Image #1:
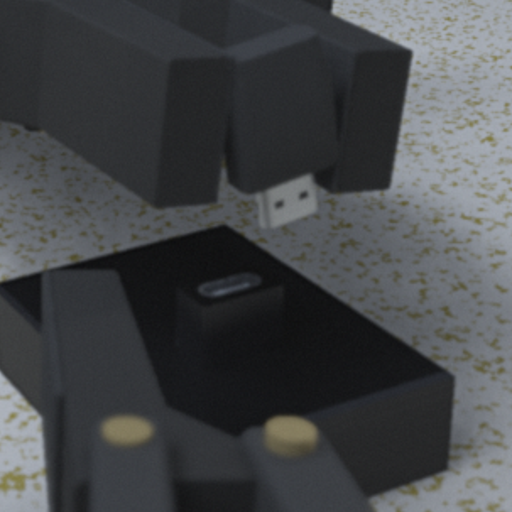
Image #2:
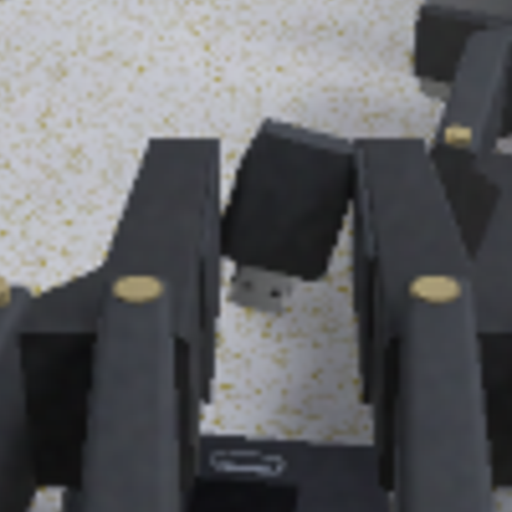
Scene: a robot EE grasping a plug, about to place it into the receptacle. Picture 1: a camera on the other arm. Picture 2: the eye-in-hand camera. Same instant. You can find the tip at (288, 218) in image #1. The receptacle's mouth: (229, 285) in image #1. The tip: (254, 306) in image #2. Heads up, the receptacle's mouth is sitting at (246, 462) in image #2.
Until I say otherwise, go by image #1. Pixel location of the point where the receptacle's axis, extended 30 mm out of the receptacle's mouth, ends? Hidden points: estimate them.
(231, 89)

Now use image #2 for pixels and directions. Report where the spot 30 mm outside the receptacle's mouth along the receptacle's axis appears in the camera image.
(277, 261)

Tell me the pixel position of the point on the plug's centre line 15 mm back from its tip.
(286, 207)

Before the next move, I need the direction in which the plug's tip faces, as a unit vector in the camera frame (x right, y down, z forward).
[-0.28, 0.90, 0.32]

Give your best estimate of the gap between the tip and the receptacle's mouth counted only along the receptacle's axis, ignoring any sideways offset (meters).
0.016

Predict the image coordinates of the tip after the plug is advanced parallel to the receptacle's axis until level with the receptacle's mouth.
(240, 404)

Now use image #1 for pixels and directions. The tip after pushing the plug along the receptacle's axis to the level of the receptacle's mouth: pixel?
(286, 322)

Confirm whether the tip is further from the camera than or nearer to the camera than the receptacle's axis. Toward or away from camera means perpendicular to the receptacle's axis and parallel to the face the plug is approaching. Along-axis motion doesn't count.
Nearer

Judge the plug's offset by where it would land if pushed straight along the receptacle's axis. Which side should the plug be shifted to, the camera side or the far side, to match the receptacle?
The far side, 11 mm.

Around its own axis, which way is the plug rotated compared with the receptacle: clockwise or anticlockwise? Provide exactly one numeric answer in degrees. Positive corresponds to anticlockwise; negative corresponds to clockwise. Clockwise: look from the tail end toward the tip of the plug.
-3

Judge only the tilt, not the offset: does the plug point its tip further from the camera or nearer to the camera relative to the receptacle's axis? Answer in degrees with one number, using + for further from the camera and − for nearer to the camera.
5

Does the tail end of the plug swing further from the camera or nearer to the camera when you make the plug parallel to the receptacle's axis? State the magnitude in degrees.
5° further

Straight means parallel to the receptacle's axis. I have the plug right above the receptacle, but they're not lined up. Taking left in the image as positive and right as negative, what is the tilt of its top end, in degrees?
7°

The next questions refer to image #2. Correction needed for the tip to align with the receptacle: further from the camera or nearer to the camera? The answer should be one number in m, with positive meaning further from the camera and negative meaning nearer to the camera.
-0.013

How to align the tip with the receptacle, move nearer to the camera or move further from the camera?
Nearer
